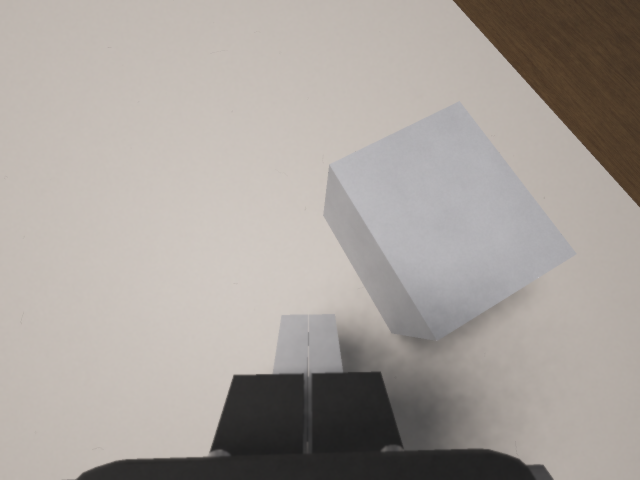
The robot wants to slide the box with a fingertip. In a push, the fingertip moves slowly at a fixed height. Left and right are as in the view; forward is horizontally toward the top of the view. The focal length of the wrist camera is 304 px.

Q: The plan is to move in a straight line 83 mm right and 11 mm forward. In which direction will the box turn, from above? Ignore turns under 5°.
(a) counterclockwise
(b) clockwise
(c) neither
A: a
